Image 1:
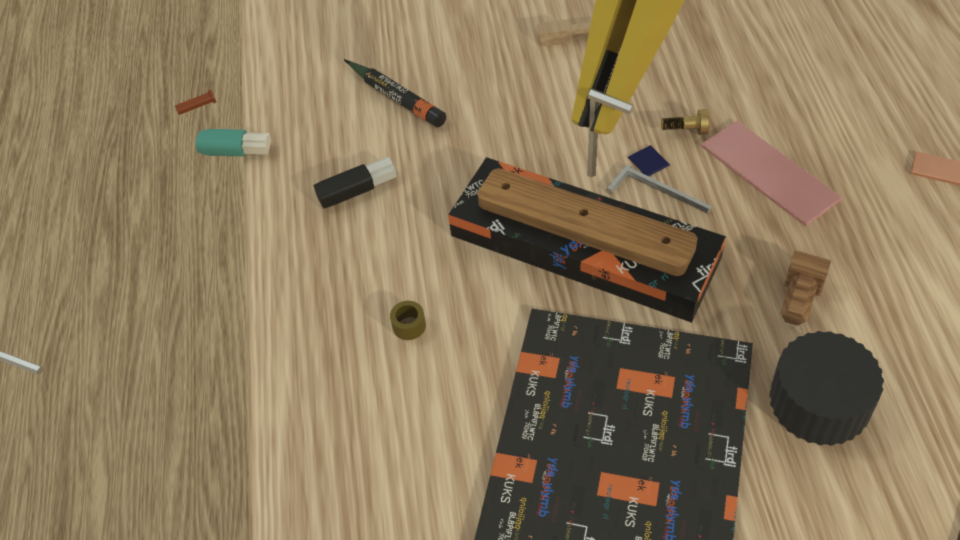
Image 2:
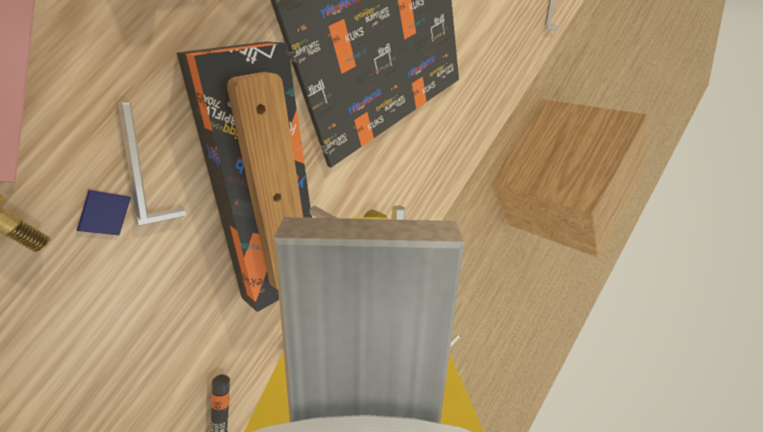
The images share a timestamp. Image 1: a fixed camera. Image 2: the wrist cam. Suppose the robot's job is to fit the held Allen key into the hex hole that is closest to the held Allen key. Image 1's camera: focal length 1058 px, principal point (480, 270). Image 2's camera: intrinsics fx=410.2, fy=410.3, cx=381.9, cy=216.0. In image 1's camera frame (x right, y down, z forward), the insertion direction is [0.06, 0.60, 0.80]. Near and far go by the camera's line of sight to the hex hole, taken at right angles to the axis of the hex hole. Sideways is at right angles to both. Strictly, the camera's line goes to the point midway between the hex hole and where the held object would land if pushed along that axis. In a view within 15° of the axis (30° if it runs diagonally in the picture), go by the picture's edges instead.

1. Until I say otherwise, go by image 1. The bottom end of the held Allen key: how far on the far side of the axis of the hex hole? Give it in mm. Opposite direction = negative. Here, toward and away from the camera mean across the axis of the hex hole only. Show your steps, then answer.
Image 1: leading end at (591, 174), hex hole at (583, 212)
Image 2: leading end at (313, 210), hex hole at (277, 197)
Let g be the gap along the axis, d the offset away from image 1's camera, and s the offset to the right in image 1
s ≈ 3.5 mm
In image 1 it looks 19.8 mm out along the axis: 0.64 g + 0.77 d = 19.8
In image 2 it looks 17.5 mm out along the axis: 0.6 g - 0.32 d - 0.74 s = 17.5
Solving: g = 32.7 mm, d = -1.5 mm
So: -1.5
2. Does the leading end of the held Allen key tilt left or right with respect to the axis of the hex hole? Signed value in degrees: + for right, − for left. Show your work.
Leading end at (591, 174)
50 mm back along its center line: (594, 103)
If it were straight, that would be at (593, 103)
The difference has a component of 1.3 px right
At about 2.11 px/mm, that's 1.3 / 2.11 = 0.6 mm
Its tail end leans asin(0.6 / 50) = 1° that way, so its leading end points left
So: -1
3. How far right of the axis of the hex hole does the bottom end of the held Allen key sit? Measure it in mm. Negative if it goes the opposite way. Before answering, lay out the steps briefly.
Leading end at (591, 174), hex hole at (583, 212)
Gap along the axis ≈ 32.7 mm
Pushed straight in, it lands at (590, 214)
Its miss has a component of 6.5 px right
Scale that way ≈ 1.86 px/mm
Offset = 6.5 / 1.86 = 3.5 mm
So: 3.5
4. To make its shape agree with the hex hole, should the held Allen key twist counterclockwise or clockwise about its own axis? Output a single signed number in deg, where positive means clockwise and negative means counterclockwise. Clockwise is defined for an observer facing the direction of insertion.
-6
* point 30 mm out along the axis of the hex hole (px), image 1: (584, 175)
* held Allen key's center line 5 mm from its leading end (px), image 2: (319, 213)
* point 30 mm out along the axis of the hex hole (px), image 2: (310, 215)
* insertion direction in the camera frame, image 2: [-0.71, -0.32, 0.63]
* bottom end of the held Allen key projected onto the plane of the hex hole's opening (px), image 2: (276, 191)
